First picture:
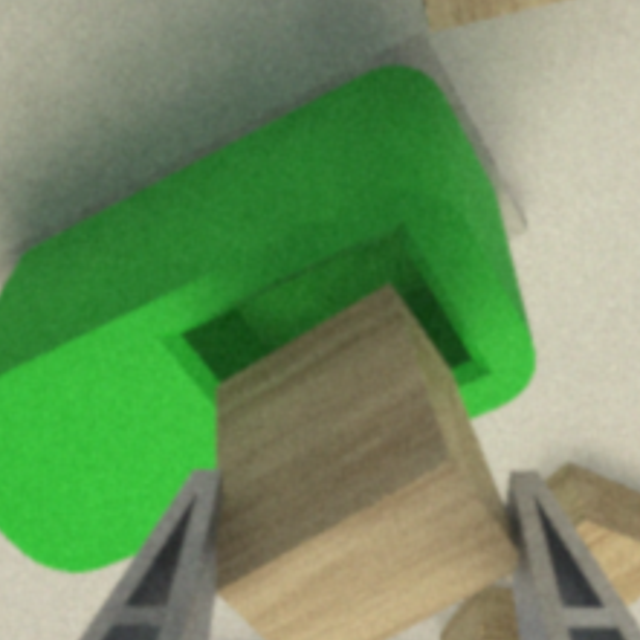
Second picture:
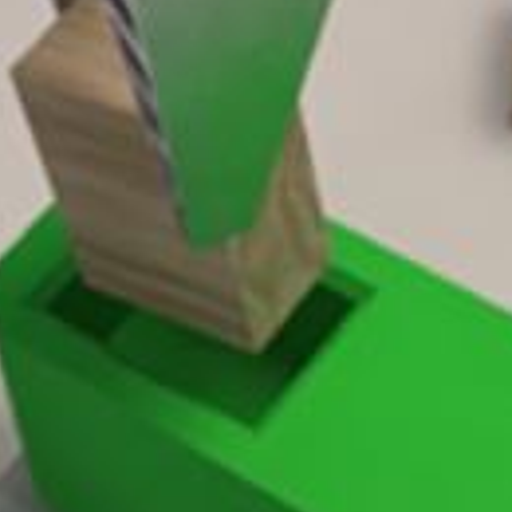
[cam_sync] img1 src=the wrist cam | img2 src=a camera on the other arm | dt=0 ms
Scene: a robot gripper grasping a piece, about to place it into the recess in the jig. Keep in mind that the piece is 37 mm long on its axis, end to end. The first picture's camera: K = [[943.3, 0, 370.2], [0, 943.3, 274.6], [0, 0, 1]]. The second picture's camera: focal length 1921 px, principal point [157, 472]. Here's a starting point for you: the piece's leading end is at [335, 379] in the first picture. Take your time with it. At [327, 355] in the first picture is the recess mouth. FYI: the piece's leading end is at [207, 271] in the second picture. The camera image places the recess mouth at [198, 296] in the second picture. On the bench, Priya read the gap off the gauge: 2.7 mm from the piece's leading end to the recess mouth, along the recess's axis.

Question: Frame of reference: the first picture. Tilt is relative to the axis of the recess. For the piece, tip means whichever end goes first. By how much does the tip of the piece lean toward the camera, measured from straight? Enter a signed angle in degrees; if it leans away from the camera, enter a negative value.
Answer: -5°
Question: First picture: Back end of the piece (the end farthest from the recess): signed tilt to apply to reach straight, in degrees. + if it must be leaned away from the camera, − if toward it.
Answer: 5°
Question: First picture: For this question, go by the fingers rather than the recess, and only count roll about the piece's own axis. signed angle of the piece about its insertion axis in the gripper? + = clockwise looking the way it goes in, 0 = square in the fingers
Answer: -31°
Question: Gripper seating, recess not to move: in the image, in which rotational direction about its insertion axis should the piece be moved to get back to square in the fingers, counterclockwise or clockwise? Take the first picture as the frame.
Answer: Clockwise
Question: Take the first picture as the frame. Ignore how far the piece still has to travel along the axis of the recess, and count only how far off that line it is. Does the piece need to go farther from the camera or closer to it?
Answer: Closer to the camera, by 2.0 mm.
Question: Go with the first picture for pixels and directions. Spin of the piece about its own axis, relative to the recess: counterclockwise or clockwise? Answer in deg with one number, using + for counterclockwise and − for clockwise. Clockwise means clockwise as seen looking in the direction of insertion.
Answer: 2
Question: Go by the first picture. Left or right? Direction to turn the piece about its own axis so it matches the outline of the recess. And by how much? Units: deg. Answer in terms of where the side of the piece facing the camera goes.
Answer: right, 2 degrees
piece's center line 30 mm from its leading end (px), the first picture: [365, 530]
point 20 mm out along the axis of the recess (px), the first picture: [321, 454]
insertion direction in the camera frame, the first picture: [0.00, -0.53, 0.85]
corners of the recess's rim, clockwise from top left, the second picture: [150, 182], [359, 293], [251, 421], [40, 300]
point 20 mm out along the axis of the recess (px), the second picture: [187, 198]
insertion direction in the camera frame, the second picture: [0.09, 0.52, 0.85]
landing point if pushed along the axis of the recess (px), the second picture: [209, 284]
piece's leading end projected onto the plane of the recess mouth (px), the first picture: [336, 367]
